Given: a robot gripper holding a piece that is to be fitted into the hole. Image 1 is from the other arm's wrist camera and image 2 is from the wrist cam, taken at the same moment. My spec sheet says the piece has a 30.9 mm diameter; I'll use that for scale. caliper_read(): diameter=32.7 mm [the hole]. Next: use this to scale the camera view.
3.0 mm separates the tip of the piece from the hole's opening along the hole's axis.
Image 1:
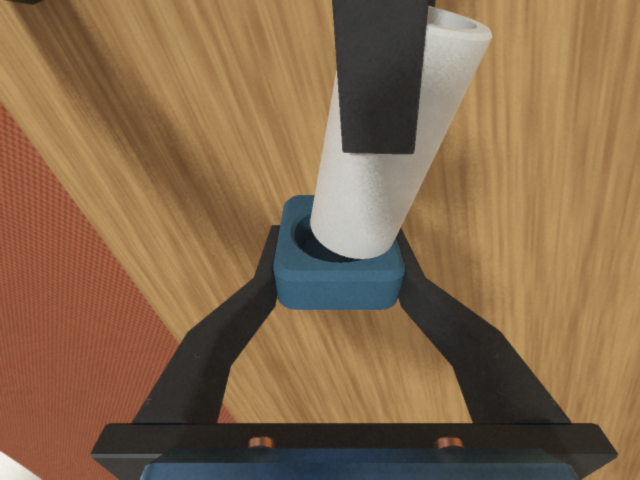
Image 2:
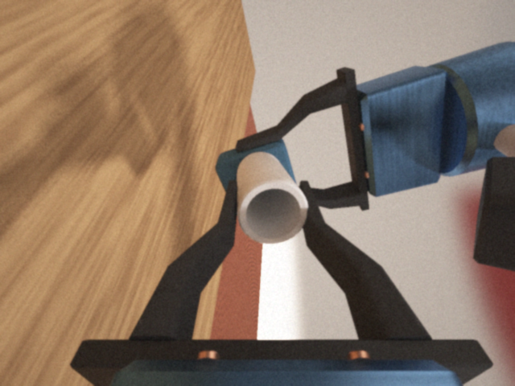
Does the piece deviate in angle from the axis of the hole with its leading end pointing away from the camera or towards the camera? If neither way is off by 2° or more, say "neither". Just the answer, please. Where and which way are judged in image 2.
away
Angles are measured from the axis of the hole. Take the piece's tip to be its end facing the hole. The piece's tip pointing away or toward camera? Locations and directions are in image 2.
away
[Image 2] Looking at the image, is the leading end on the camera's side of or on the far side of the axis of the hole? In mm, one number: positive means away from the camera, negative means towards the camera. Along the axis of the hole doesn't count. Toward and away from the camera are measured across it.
-5.4
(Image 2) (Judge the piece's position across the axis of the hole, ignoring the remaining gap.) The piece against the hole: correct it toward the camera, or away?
away
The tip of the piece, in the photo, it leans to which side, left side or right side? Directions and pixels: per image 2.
left
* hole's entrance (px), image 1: (337, 229)
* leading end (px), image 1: (352, 225)
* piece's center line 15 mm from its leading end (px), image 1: (363, 192)
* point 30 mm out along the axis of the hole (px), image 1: (341, 152)
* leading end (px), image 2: (260, 174)
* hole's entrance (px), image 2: (259, 179)
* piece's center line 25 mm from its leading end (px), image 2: (264, 186)
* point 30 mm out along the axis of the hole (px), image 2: (261, 203)
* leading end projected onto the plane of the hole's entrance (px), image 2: (259, 172)
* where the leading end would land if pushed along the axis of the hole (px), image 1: (352, 232)
